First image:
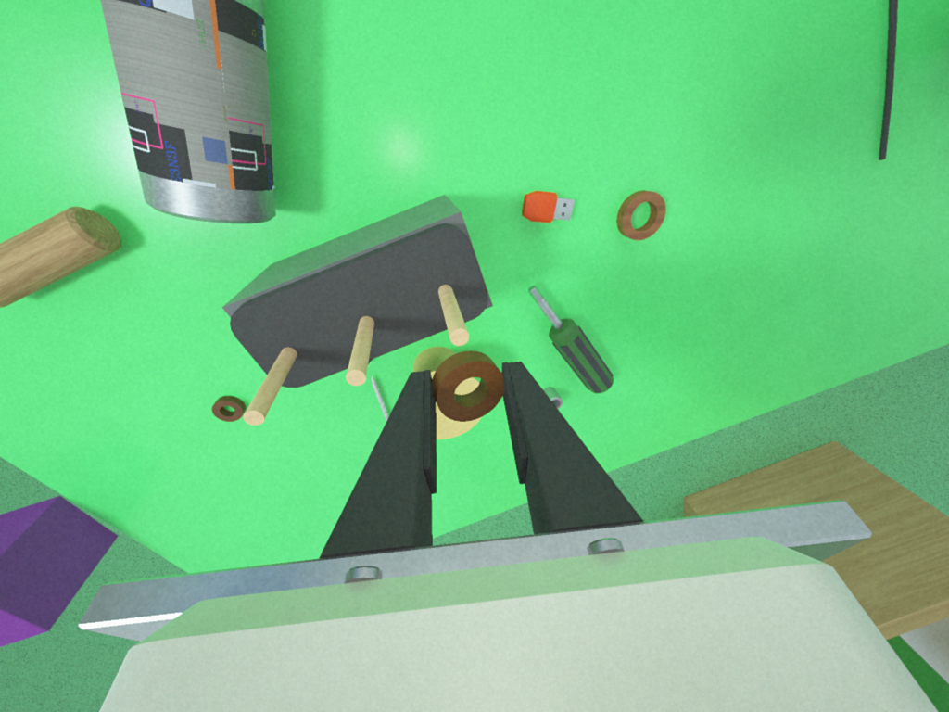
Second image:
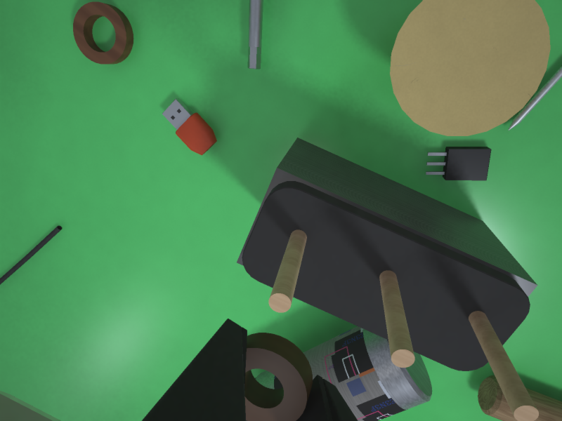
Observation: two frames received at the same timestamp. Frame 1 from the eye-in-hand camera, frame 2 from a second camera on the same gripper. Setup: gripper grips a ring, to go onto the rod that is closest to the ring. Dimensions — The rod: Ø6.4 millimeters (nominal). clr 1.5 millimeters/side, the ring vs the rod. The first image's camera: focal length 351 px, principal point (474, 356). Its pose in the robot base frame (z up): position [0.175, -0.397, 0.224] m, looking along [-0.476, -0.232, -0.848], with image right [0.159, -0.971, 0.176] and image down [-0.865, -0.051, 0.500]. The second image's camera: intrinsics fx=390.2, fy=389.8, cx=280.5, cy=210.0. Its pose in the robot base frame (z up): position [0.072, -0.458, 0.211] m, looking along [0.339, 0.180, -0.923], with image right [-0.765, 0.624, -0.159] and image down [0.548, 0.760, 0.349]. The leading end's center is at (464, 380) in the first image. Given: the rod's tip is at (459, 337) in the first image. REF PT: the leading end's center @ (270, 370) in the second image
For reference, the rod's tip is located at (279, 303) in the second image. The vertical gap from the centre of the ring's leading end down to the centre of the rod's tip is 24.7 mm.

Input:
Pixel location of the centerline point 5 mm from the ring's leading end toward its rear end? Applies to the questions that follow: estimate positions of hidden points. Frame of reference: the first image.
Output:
(470, 390)

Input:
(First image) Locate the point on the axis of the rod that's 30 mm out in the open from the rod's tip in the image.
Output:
(475, 388)

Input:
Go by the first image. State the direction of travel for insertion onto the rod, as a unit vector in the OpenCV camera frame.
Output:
[-0.18, -0.50, 0.85]

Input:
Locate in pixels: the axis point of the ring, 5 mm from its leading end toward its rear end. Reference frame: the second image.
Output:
(263, 385)

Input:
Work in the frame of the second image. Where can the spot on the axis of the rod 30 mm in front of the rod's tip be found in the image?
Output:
(256, 384)

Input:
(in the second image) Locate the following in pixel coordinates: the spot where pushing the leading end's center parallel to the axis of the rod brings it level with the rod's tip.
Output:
(286, 306)

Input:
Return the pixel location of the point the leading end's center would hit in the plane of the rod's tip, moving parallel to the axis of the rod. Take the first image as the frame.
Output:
(453, 339)

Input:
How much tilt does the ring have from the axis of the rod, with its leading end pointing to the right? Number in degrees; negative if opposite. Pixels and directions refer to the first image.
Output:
-9

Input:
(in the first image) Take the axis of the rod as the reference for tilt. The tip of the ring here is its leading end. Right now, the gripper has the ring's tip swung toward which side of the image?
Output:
Left

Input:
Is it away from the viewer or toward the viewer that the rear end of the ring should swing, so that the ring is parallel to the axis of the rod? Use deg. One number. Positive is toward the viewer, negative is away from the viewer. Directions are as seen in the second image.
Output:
-4

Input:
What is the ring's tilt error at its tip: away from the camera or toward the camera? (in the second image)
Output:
The tip is off by 4° away from the camera.

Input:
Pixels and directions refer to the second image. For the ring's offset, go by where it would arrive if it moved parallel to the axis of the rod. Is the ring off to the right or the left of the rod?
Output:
It's off to the right.

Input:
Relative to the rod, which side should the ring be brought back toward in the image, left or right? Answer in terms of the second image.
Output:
Left
